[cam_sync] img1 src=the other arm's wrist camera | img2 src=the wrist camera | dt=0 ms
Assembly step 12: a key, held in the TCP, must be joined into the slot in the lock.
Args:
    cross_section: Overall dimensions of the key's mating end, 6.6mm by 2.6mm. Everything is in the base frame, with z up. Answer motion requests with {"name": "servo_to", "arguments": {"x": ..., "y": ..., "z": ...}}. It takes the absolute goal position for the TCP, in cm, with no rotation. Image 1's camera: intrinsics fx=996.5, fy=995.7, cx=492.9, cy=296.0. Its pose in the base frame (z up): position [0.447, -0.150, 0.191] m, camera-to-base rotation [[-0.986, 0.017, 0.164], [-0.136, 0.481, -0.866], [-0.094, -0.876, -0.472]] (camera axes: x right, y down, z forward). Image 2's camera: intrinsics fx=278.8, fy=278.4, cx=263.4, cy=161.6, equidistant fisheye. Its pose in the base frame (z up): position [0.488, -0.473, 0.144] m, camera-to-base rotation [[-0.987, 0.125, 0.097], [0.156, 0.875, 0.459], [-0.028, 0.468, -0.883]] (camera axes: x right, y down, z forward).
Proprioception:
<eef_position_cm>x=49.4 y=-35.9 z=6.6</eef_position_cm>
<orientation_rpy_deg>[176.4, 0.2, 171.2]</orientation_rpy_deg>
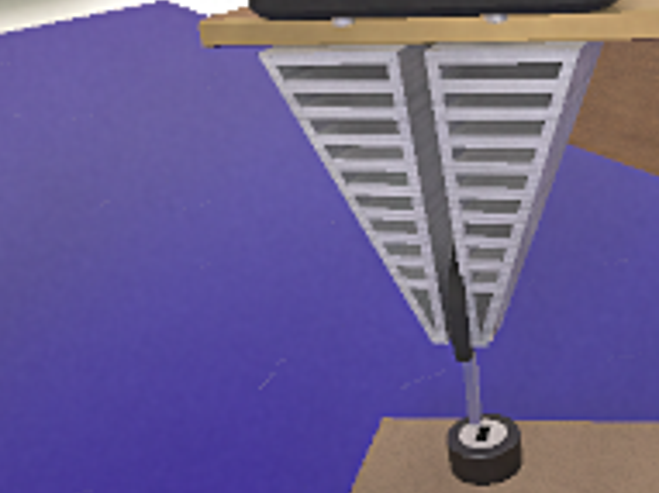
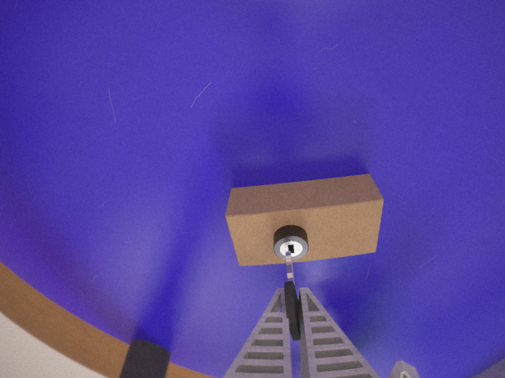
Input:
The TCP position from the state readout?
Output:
x=49.4 y=-35.9 z=6.6
